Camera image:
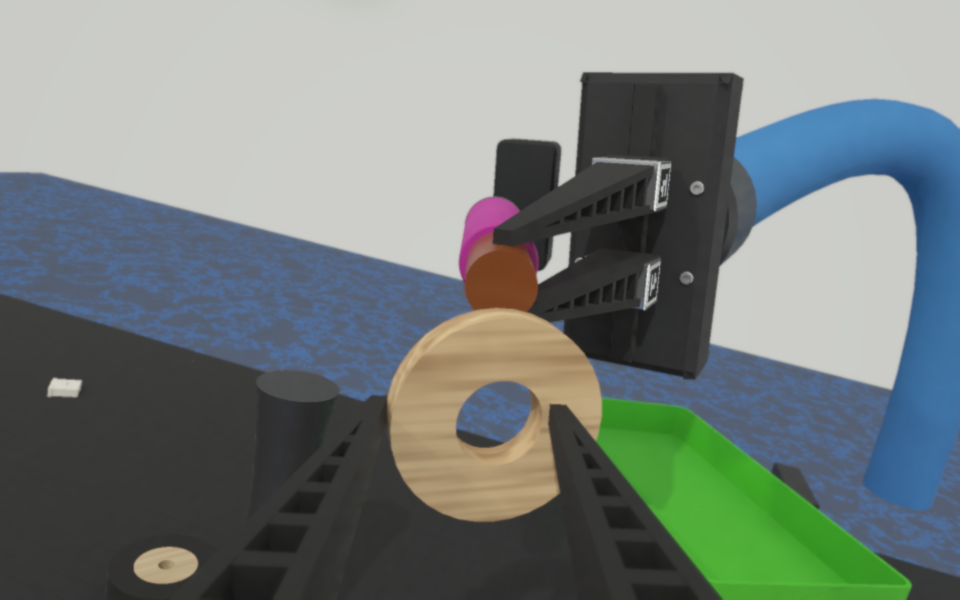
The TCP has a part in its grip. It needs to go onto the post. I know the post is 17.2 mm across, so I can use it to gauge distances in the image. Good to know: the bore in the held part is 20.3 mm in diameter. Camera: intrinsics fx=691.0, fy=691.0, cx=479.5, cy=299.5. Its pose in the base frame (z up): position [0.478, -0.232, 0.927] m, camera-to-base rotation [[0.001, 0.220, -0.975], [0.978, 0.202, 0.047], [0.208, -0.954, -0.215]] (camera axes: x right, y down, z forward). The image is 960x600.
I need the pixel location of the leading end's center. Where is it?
[490, 408]

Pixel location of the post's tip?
[501, 286]

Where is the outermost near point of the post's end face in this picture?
[499, 250]

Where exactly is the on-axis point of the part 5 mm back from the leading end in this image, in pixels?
[495, 417]

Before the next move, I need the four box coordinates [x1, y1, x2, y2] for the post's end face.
[464, 250, 538, 321]

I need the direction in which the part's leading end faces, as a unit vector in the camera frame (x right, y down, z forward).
[-0.25, -0.25, 0.94]

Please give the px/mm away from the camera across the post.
4.2

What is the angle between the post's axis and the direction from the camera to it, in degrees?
13°

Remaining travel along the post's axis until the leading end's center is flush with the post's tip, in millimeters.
Can't tell exactly from nearly end-on: probably 0 to 15 mm. A side view would settle it.

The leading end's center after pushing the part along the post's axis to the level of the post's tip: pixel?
[489, 398]

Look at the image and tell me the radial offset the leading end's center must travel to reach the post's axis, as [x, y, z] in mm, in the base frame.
[0.7, -3.3, 27.8]

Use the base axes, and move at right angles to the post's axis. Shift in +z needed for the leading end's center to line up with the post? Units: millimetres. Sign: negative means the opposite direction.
28

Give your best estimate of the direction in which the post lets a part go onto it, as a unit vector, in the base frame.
[-1.00, 0.00, 0.03]

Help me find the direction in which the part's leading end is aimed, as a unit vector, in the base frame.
[-0.97, -0.25, -0.02]

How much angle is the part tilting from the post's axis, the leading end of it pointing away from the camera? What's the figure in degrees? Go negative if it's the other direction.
-2

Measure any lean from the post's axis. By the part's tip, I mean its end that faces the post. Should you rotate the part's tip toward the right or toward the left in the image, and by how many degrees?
Toward the right, 15°

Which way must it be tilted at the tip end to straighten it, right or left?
right

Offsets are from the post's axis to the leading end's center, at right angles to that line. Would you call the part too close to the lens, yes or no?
No

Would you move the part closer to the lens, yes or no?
Yes

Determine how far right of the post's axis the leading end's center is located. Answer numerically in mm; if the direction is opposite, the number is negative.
-4
